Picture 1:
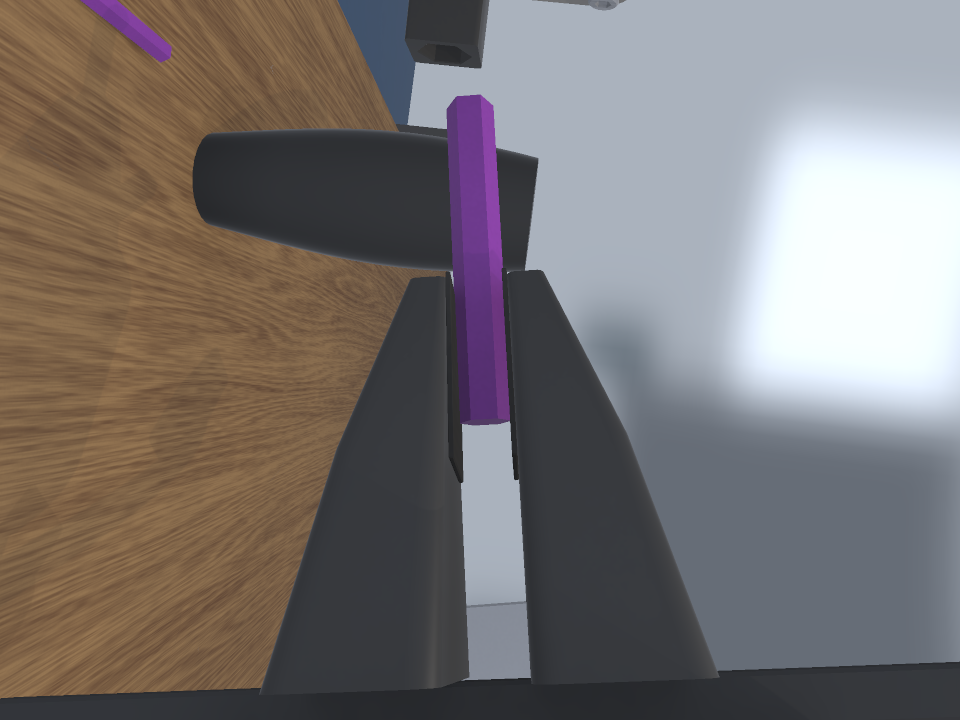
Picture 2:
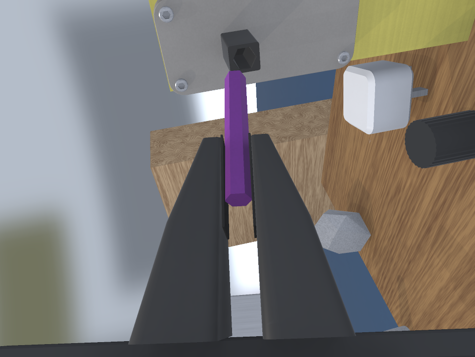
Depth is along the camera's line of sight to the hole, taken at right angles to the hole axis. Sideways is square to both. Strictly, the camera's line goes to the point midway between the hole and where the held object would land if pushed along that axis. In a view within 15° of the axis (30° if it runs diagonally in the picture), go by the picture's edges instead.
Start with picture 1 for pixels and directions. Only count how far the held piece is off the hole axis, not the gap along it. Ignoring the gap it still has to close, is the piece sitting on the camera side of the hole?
Yes
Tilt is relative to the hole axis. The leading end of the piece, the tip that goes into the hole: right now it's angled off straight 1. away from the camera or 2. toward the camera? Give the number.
1
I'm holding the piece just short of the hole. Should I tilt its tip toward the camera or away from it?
Toward the camera.
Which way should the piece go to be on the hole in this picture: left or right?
left
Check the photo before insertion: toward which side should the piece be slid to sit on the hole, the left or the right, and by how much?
The left, 5 mm
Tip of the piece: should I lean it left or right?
Right.
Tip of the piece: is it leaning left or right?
Left.
